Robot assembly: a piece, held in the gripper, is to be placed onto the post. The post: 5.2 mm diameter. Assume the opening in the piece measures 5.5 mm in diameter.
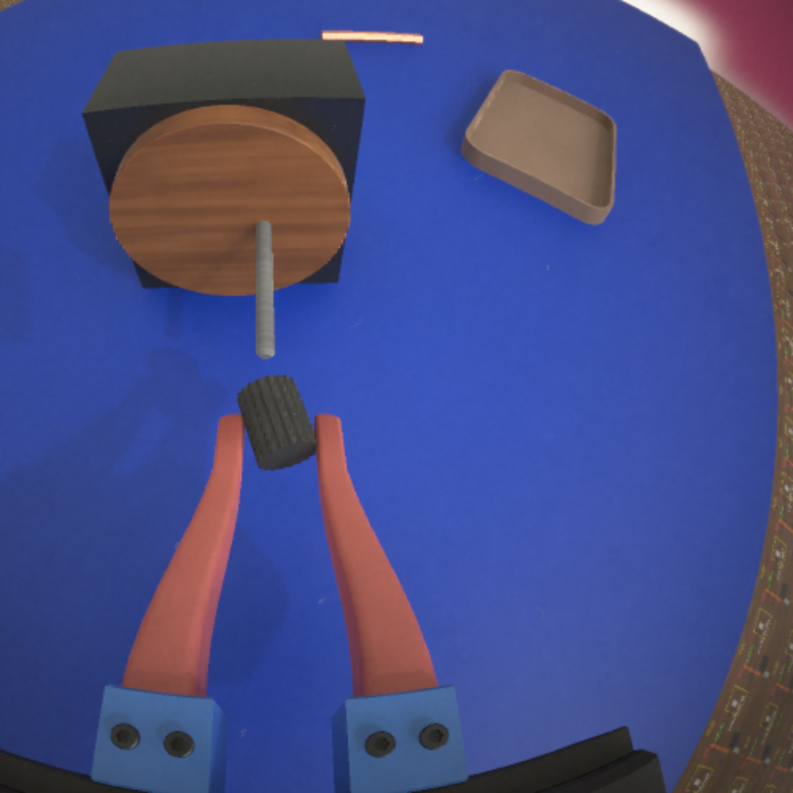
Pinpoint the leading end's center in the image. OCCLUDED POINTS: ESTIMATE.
(266, 391)

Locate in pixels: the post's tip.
(265, 356)

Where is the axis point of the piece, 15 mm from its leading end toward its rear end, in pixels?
(283, 441)

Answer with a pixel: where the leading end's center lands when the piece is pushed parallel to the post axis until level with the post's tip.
(265, 359)

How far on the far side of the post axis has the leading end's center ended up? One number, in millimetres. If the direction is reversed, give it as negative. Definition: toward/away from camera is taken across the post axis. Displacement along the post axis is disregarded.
1.7

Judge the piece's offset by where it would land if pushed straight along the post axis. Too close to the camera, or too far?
Too far.

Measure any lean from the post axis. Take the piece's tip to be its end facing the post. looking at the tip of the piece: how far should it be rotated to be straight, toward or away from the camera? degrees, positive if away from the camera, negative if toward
-5.0°

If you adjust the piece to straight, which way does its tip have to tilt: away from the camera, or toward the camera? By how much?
Toward the camera, 5.0 degrees

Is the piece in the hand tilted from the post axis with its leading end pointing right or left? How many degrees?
left, 15.9 deg
